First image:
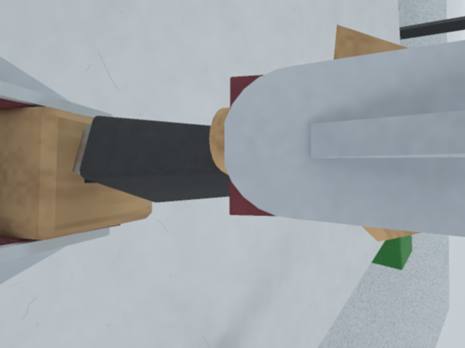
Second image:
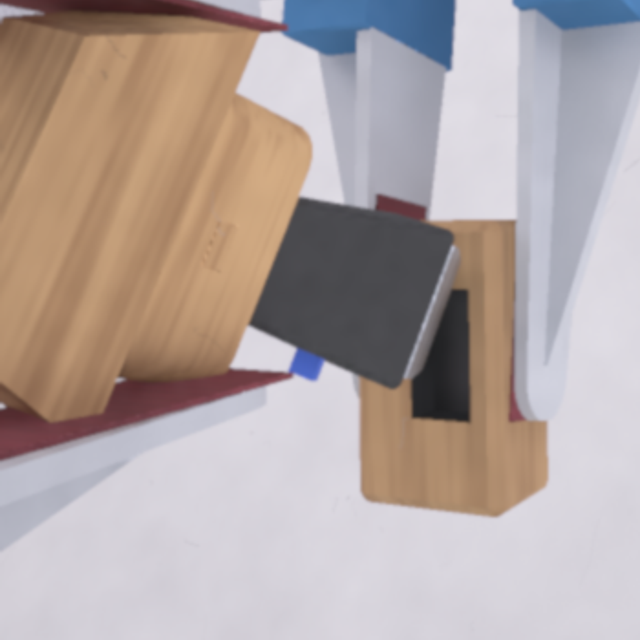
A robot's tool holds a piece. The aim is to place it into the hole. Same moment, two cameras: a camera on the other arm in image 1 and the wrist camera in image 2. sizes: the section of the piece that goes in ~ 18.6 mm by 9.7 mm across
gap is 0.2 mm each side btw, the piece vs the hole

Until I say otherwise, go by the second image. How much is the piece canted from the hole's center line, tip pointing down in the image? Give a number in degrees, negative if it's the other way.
14
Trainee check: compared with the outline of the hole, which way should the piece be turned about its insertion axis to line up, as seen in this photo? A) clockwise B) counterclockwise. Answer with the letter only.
B
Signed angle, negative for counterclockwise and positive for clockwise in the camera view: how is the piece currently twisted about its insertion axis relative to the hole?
15°
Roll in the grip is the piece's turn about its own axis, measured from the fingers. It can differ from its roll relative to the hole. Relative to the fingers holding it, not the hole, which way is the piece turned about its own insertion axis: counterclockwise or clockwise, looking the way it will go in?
Clockwise
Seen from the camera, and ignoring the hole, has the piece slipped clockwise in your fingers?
Yes
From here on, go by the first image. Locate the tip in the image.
[108, 163]
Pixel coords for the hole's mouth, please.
[111, 161]
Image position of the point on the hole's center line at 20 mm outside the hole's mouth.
[191, 162]
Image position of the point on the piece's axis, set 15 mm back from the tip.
[163, 163]
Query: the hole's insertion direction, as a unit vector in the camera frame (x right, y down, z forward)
[-0.97, -0.02, 0.25]
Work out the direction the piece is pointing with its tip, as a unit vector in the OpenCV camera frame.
[-0.87, -0.01, 0.49]
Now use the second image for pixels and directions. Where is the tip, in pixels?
[418, 306]
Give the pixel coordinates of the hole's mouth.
[439, 354]
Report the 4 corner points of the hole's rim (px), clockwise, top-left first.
[409, 288], [469, 289], [470, 423], [411, 418]
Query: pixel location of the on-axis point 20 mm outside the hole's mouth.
[353, 376]
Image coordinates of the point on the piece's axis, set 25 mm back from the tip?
[302, 270]
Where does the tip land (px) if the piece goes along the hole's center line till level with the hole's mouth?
[434, 304]
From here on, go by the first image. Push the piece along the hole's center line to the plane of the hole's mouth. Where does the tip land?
[91, 163]
